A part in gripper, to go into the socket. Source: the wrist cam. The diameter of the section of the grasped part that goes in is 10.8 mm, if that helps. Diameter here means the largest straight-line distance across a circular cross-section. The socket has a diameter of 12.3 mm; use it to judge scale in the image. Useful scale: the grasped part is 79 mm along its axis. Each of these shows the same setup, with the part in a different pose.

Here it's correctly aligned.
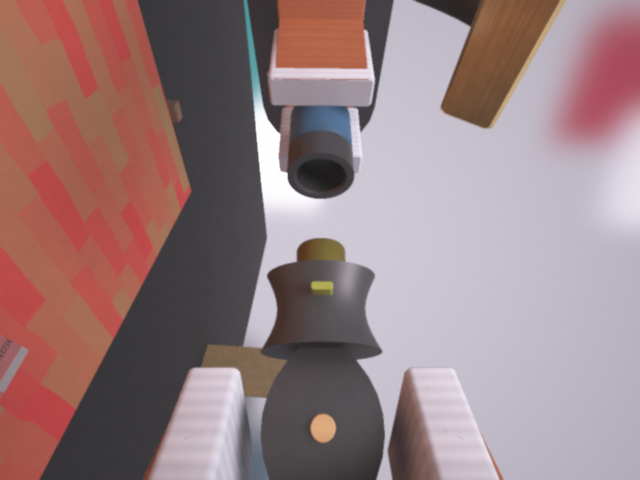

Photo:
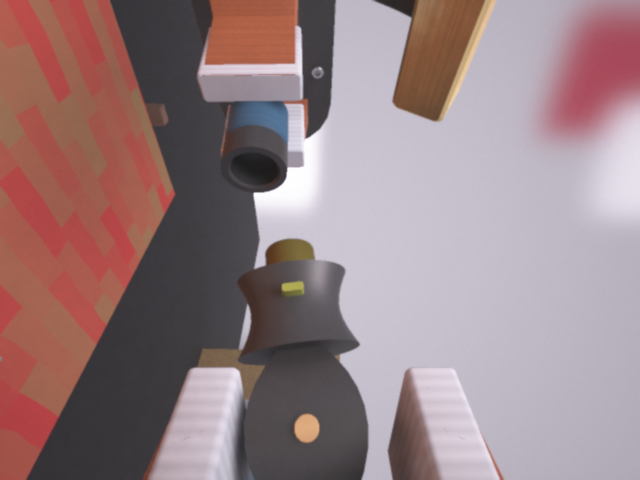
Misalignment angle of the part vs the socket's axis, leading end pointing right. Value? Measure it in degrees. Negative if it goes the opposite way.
-5.5
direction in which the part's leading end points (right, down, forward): [-0.13, -0.85, 0.52]

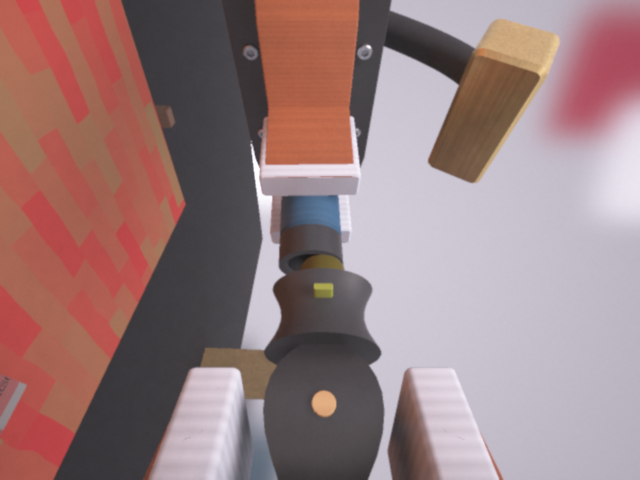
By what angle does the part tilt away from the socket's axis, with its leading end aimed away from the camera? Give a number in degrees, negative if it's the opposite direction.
15.8
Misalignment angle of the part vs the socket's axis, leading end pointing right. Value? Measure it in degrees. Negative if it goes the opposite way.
1.6
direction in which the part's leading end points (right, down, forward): [0.00, -0.68, 0.73]

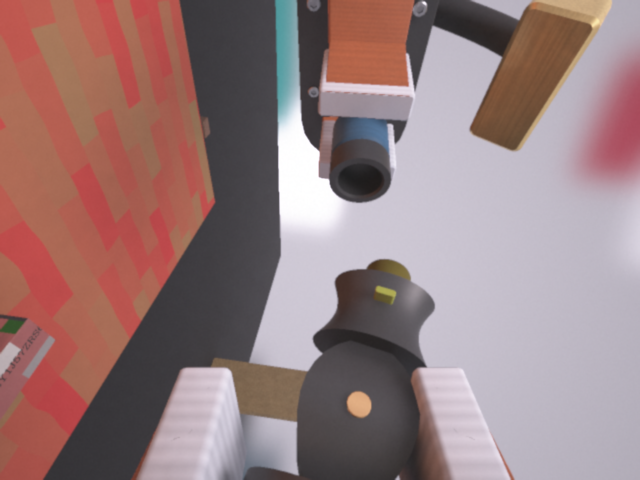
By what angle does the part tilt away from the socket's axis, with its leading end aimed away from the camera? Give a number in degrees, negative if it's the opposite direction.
13.3
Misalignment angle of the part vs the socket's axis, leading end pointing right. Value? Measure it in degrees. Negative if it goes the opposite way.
12.4
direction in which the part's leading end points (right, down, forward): [0.32, -0.65, 0.69]

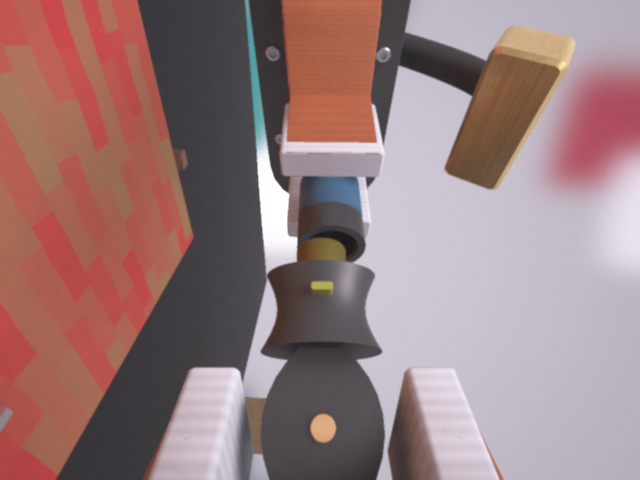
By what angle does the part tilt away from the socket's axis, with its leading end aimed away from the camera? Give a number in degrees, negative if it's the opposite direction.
-7.2
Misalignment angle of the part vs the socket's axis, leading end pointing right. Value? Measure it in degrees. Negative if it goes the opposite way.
0.2
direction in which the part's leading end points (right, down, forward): [0.00, -0.85, 0.53]

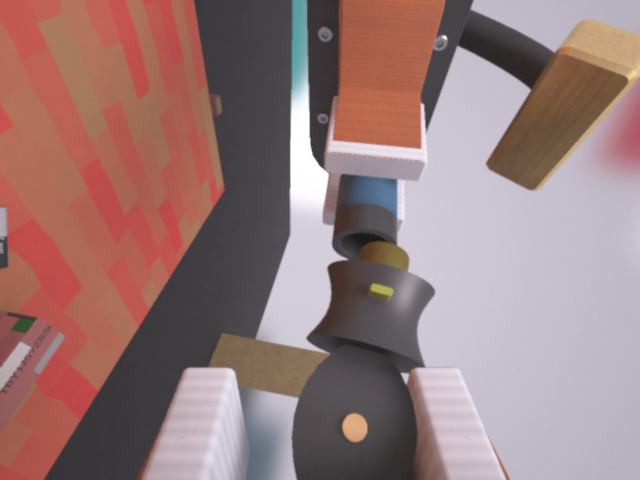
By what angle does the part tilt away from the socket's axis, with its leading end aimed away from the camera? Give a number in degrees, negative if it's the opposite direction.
1.0
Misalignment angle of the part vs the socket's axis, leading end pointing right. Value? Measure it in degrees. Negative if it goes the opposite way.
8.6
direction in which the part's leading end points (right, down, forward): [0.27, -0.82, 0.51]

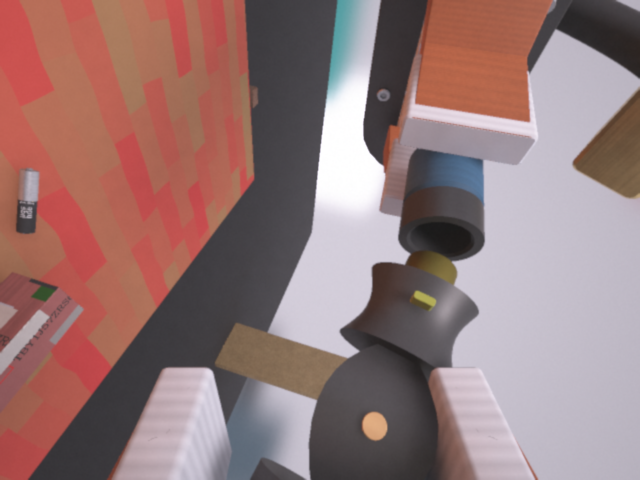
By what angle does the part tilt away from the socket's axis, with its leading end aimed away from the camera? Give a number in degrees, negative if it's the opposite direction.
3.7
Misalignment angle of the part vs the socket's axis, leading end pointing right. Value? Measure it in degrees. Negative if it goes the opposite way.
14.1
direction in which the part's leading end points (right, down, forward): [0.47, -0.75, 0.46]

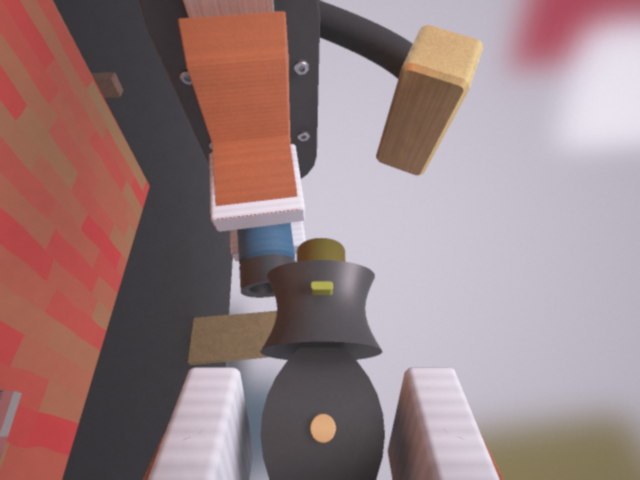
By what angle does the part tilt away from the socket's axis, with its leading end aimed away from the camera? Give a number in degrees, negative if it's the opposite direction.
7.5
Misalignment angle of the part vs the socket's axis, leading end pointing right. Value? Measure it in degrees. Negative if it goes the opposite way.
8.7
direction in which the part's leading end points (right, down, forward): [0.00, -0.85, 0.53]
